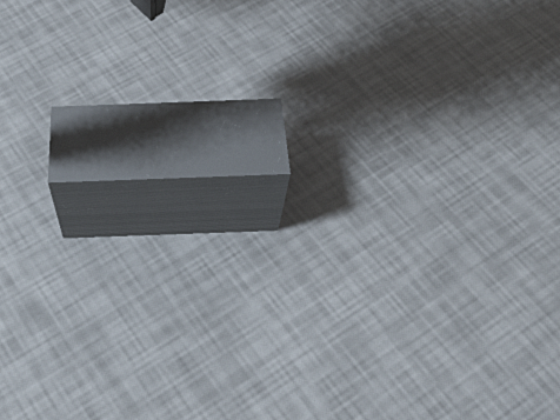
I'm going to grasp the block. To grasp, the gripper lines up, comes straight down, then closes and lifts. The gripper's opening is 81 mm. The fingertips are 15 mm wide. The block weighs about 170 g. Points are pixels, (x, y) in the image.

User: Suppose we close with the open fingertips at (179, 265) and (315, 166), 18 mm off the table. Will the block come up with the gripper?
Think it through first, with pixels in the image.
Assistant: Way in: clear.
The fingers overlap it by 31 mm from their tips.
They meet a corner or a slope.
That's too steep for friction to hold.
Answer: No.
